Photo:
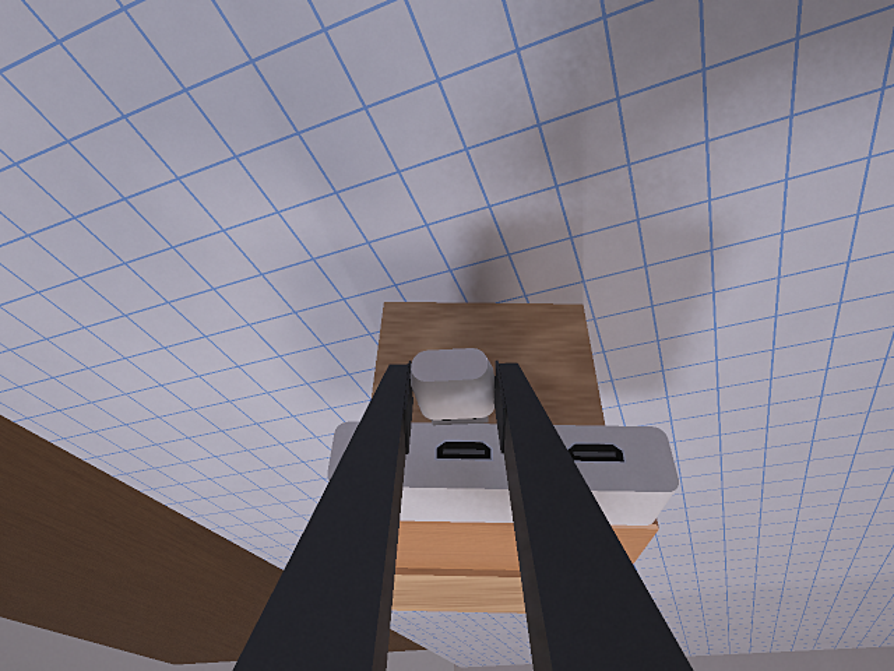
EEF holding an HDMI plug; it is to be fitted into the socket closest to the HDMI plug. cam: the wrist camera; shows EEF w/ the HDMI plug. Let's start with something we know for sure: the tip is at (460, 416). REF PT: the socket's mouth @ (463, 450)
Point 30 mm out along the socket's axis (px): (465, 386)
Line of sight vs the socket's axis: 29°
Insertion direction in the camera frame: [0.01, 0.64, 0.76]
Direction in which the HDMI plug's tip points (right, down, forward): [0.09, 0.46, 0.88]
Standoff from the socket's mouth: 12.9 mm
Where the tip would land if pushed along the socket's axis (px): (459, 441)
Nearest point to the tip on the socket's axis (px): (464, 425)
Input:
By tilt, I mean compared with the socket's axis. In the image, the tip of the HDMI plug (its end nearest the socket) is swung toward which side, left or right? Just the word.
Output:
right
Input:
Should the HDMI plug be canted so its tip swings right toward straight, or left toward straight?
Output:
Left
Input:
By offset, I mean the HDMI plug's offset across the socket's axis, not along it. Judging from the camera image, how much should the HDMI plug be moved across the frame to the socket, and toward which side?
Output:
1.2 mm toward the right
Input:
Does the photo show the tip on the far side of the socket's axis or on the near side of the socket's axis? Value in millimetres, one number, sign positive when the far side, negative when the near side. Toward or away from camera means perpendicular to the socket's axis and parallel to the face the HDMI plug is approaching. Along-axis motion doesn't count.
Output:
2.7
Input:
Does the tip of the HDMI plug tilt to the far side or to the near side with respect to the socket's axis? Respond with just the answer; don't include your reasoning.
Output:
Far side
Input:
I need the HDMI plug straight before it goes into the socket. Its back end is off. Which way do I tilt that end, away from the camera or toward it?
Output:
Away from the camera.
